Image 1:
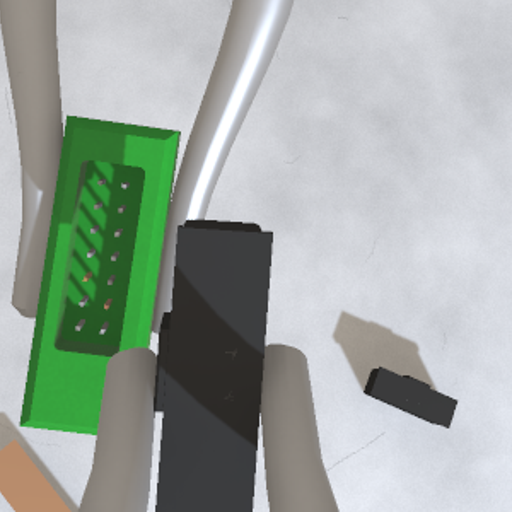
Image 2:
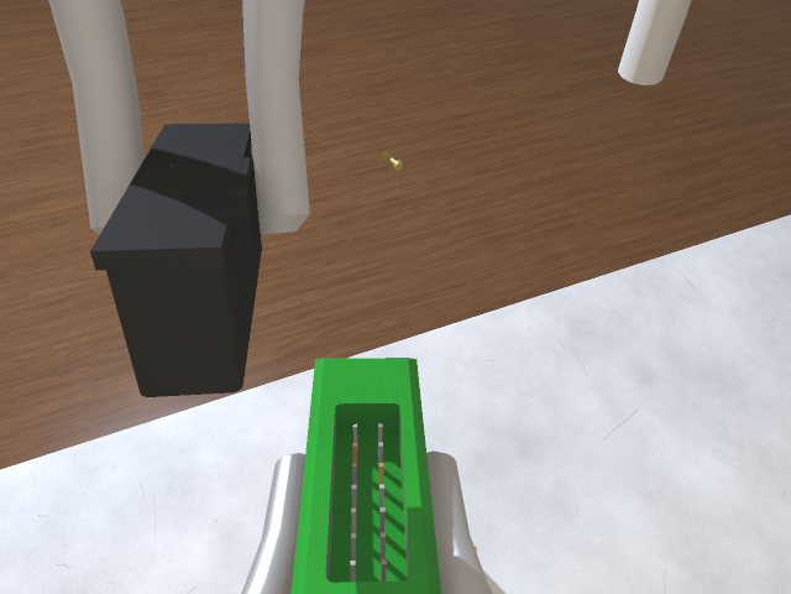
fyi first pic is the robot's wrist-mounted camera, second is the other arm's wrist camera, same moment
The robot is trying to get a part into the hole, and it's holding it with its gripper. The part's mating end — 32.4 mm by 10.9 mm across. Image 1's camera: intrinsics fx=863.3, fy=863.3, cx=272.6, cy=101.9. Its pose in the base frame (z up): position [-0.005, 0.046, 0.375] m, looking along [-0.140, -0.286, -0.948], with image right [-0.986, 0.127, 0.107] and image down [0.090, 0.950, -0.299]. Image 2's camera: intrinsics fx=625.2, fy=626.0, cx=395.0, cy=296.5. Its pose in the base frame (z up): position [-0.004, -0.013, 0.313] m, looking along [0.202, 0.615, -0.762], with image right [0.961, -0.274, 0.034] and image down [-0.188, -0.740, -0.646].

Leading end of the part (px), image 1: (213, 337)
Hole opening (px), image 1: (99, 258)
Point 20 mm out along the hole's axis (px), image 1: (82, 277)
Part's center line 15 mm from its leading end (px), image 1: (214, 366)
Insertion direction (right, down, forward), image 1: [-0.07, 0.03, 1.00]
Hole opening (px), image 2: (368, 479)
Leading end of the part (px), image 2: (211, 309)
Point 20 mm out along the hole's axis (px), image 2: (368, 379)
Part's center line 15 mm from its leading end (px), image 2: (192, 203)
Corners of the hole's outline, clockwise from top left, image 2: (335, 403), (400, 403), (411, 580), (325, 582)
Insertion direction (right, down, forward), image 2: [-0.02, 0.83, 0.56]
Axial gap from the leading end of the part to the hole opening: 28.2 mm
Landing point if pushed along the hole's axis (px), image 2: (236, 459)
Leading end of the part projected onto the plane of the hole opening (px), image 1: (213, 298)
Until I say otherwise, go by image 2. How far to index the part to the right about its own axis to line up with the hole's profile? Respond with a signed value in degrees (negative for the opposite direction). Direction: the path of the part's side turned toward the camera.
-4
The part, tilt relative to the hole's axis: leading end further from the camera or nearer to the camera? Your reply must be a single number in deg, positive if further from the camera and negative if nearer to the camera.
0
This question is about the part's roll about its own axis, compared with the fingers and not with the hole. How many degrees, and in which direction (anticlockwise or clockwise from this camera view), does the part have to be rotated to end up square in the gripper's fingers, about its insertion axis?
5°, anticlockwise
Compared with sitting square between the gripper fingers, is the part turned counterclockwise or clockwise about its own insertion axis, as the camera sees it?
Clockwise
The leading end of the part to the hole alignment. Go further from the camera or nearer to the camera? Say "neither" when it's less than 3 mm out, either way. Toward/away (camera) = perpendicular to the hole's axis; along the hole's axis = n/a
Nearer
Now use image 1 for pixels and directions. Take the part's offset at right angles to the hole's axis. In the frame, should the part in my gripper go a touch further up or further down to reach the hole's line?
up
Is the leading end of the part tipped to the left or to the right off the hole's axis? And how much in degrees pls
0 degrees
